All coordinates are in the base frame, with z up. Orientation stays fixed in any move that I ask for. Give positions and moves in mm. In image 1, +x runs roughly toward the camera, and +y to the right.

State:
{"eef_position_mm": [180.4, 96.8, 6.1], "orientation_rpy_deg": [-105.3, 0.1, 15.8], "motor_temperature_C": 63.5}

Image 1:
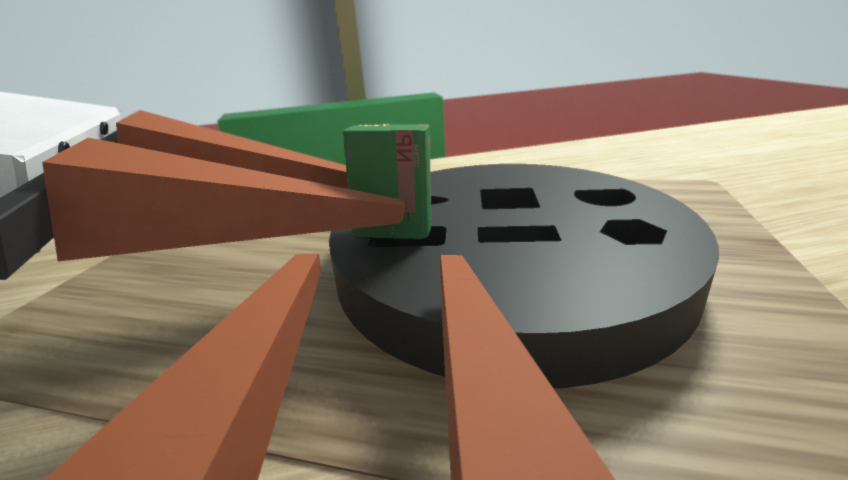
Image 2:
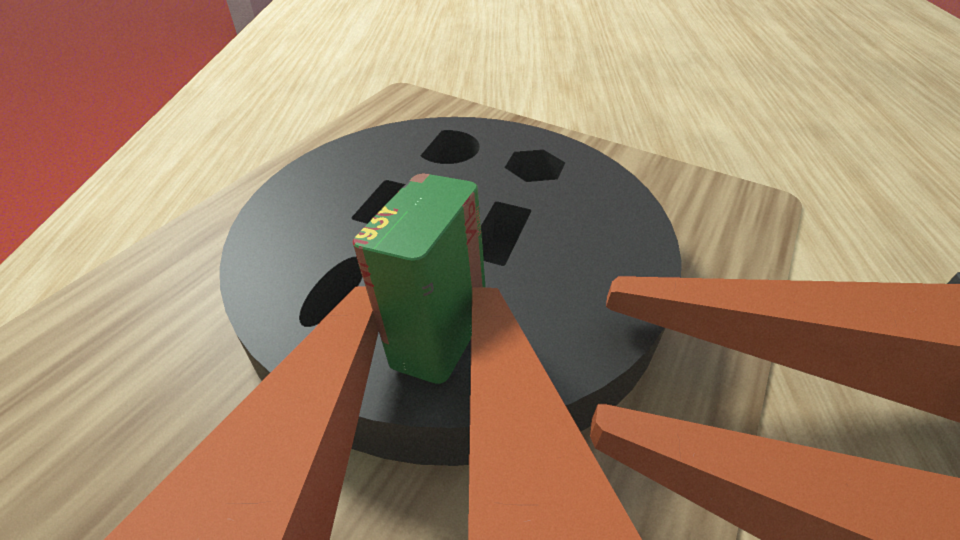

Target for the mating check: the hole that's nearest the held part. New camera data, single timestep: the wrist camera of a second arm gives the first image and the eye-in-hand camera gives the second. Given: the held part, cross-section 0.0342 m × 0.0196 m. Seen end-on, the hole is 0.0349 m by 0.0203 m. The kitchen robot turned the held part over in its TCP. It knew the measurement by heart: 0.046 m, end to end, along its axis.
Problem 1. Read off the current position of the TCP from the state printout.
[180.4, 96.8, 6.1]
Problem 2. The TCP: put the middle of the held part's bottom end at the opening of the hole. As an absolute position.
[181.2, 103.6, 3.2]
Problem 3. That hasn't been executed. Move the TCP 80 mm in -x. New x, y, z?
[100.4, 96.8, 6.1]
